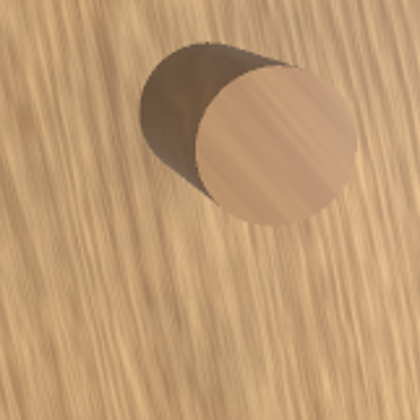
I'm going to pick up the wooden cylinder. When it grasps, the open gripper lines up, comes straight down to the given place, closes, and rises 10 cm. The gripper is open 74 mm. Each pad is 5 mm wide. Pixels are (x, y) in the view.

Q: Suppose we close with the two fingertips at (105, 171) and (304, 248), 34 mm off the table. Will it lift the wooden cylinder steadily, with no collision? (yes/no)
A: no
